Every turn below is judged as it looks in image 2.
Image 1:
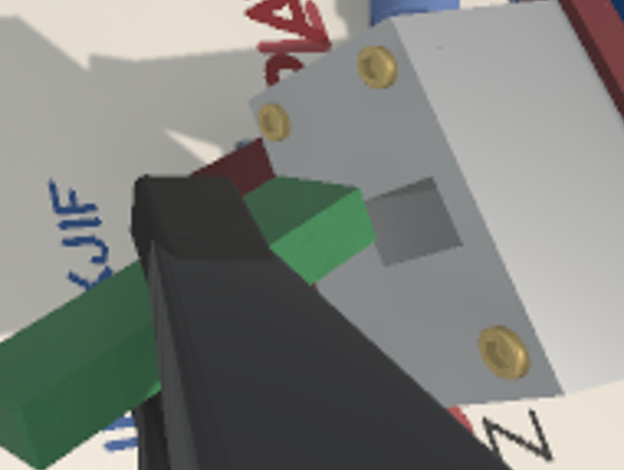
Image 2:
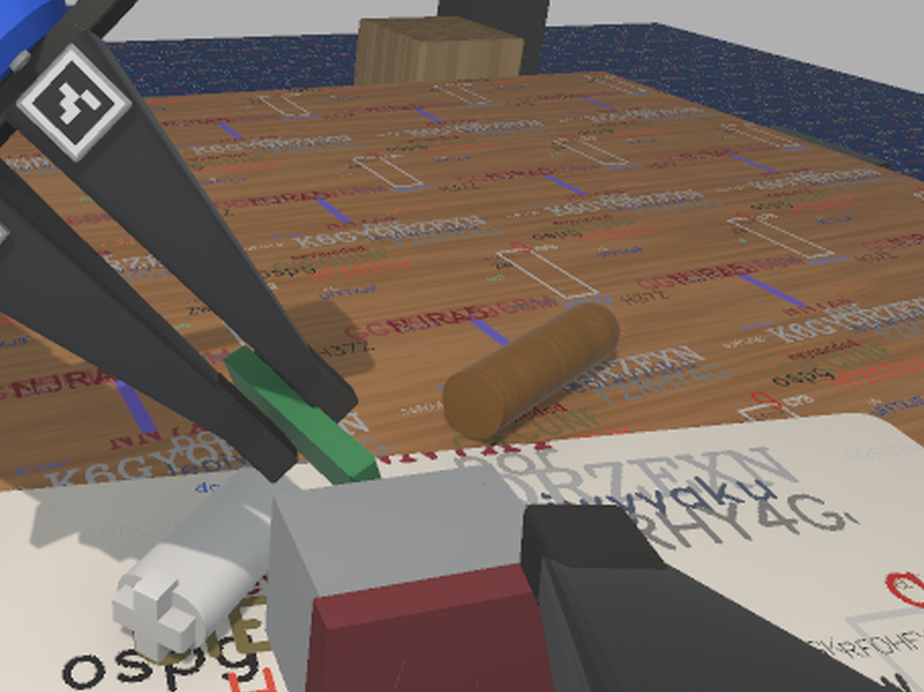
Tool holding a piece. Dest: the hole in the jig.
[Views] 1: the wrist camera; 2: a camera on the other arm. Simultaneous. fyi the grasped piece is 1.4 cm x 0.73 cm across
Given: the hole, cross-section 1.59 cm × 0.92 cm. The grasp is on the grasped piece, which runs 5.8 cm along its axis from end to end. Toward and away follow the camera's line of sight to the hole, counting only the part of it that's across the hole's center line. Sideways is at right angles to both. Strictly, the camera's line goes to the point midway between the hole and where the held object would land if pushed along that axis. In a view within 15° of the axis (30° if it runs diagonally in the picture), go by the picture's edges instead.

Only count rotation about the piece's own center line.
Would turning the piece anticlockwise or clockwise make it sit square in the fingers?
anticlockwise
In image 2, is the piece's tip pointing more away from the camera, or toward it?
toward
